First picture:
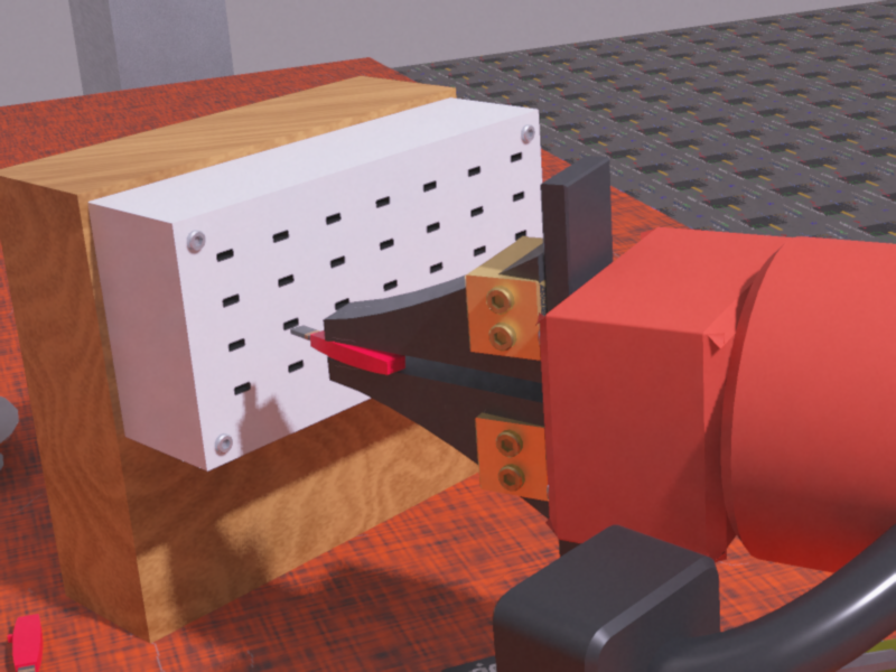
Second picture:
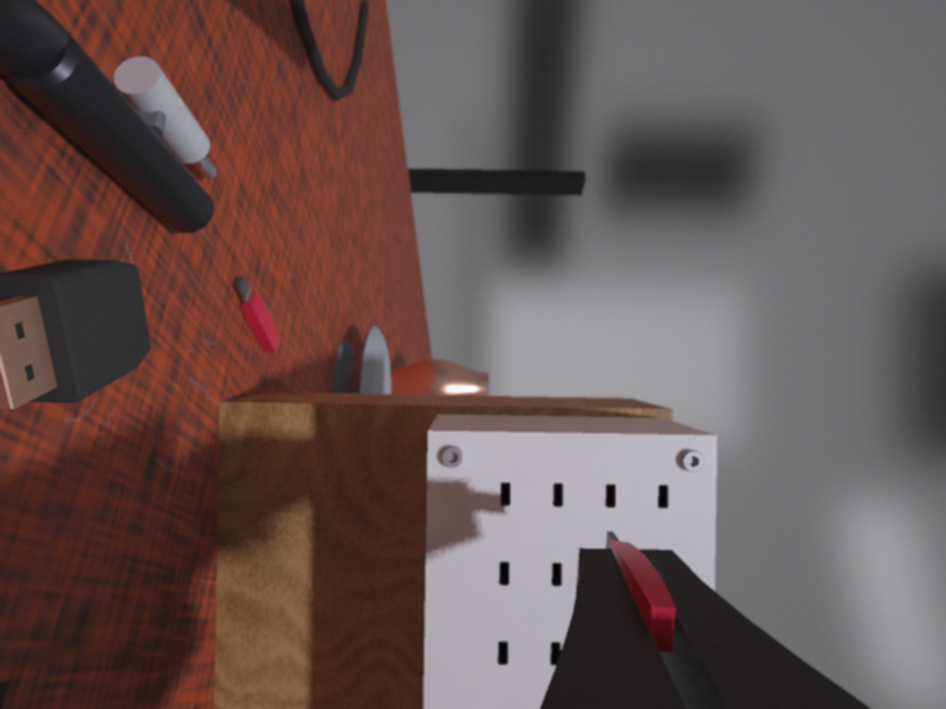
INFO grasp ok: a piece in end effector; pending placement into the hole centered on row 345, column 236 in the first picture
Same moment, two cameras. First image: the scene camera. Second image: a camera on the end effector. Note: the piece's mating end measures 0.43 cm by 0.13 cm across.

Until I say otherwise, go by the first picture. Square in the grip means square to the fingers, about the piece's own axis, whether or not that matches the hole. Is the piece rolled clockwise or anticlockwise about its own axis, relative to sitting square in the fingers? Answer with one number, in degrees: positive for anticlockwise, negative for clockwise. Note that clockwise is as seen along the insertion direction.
-3.6
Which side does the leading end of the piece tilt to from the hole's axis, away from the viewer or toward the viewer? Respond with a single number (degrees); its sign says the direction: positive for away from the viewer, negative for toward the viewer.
-1.2
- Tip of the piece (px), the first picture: [296, 329]
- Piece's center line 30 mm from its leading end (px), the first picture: [384, 360]
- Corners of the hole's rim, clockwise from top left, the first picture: [228, 344], [244, 338], [245, 345], [229, 351]
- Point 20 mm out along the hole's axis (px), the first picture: [289, 362]
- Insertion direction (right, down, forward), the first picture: [-0.72, -0.20, 0.67]
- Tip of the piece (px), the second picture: [609, 542]
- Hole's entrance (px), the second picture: [558, 495]
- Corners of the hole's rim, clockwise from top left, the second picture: [553, 483], [562, 484], [562, 506], [553, 506]
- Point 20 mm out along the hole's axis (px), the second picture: [574, 521]
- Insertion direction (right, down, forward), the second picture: [0.00, 0.00, 1.00]
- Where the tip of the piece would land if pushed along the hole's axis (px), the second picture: [588, 514]
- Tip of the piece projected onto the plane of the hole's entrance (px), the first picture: [246, 314]
